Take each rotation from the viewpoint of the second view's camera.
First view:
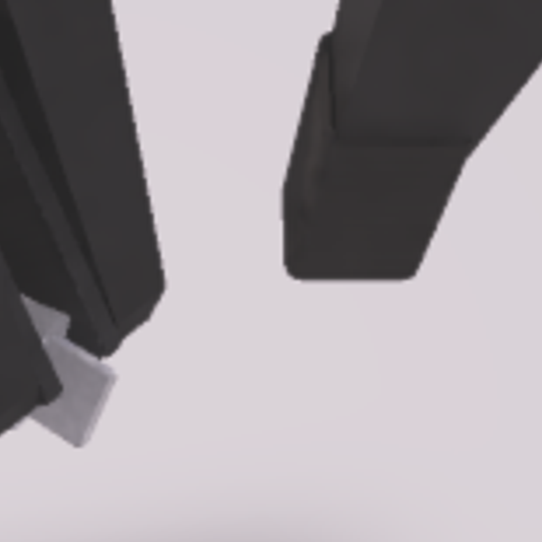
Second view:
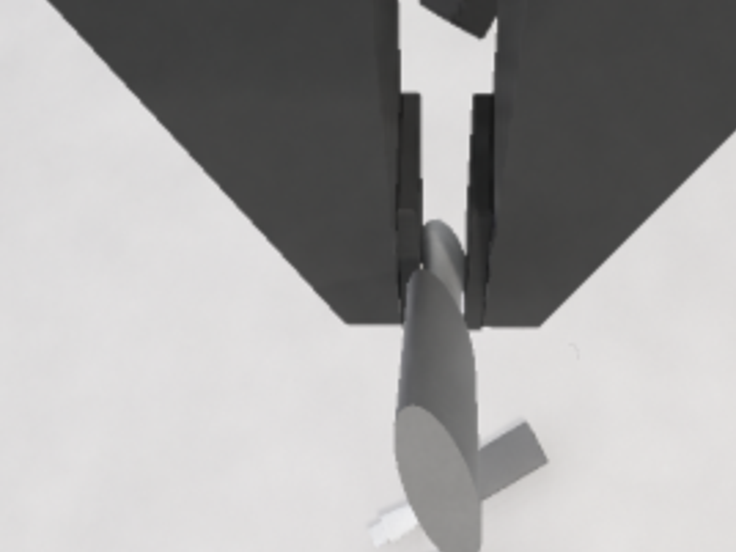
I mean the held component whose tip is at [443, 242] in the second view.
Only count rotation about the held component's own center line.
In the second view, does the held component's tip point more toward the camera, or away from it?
away
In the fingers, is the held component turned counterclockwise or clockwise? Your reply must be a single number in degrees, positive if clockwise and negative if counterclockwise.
-19
